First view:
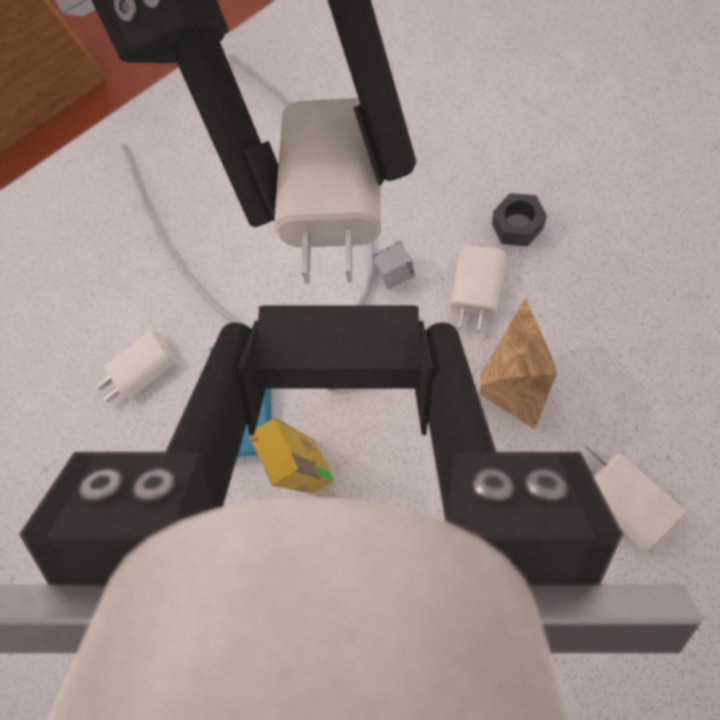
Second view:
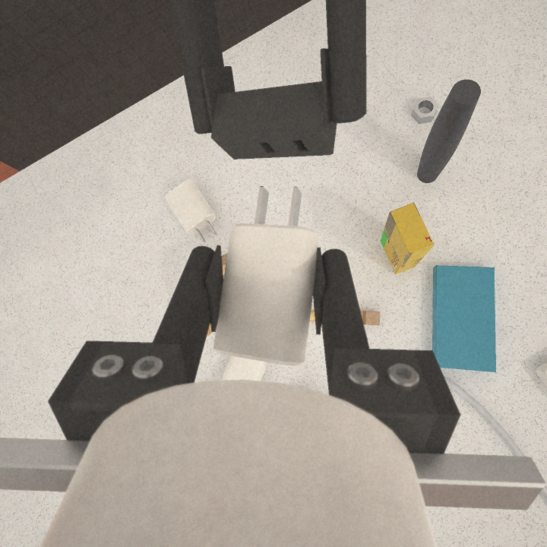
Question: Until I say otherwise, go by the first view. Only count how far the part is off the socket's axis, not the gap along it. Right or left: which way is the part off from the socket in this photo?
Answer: It's off to the right.
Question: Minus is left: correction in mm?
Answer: -1 mm
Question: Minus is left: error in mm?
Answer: 1 mm
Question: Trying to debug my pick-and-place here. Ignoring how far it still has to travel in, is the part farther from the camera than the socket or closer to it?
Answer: Farther
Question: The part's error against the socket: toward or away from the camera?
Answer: Away
